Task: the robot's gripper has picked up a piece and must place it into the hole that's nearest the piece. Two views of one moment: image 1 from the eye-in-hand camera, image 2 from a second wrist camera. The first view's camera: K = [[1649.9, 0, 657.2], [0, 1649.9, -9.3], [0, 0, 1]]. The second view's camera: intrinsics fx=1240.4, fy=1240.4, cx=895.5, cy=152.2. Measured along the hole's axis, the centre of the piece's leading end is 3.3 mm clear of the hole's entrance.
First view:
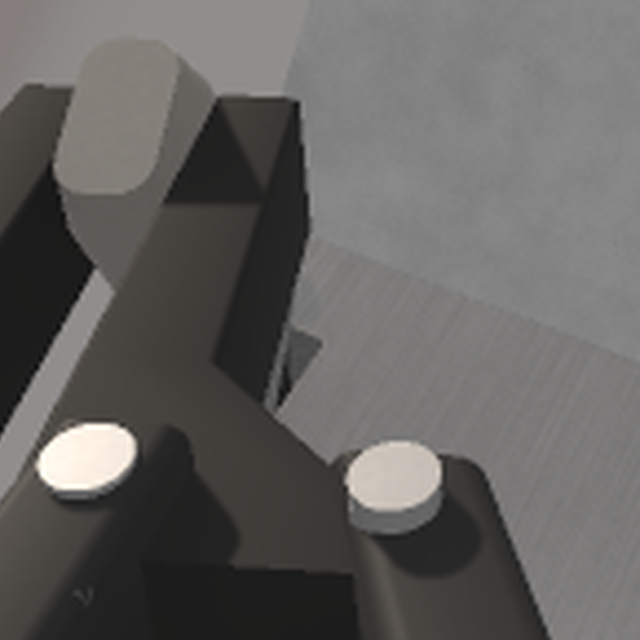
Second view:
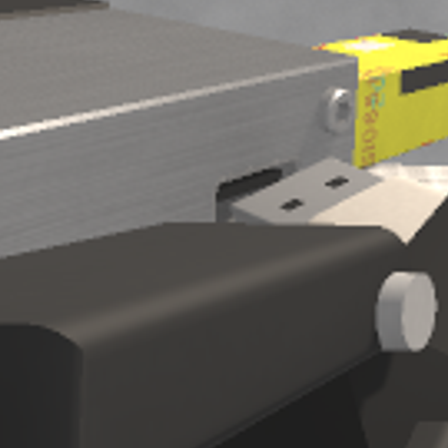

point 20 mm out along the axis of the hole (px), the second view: (429, 231)
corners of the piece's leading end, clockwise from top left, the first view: (247, 291), (297, 294), (272, 426), (220, 422)
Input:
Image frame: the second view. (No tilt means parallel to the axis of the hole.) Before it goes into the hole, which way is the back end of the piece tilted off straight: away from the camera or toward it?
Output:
The back end is tilted 19° toward the camera.
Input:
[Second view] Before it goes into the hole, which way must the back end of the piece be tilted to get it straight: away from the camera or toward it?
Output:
The back end must be tilted 19° away from the camera.
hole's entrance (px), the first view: (264, 382)
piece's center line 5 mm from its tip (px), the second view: (315, 210)
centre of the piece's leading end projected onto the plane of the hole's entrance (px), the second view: (258, 191)
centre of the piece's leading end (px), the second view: (286, 197)
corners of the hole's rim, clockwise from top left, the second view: (216, 184), (297, 158), (295, 203), (214, 233)
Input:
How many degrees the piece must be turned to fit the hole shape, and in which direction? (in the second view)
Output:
18° clockwise
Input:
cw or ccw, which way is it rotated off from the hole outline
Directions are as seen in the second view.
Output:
ccw
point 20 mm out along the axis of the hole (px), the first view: (258, 228)
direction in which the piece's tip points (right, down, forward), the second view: [-0.85, -0.24, 0.47]
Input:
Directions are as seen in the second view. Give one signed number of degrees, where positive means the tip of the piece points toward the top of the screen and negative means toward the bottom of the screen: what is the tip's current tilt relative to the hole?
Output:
7
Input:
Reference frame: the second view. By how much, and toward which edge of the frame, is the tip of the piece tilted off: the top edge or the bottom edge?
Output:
7° toward the top edge
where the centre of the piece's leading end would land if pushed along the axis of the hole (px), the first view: (260, 380)
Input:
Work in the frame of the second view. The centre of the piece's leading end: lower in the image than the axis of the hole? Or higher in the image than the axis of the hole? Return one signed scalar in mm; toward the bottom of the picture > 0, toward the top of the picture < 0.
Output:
-0.3
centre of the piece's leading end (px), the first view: (259, 357)
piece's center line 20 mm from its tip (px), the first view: (207, 267)
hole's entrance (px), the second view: (258, 194)
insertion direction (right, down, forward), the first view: [-0.13, 0.77, 0.62]
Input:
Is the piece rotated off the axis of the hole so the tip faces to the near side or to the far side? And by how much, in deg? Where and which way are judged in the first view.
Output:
17° to the far side
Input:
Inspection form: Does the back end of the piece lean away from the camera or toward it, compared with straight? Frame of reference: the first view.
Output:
The back end leans 17° toward the camera.
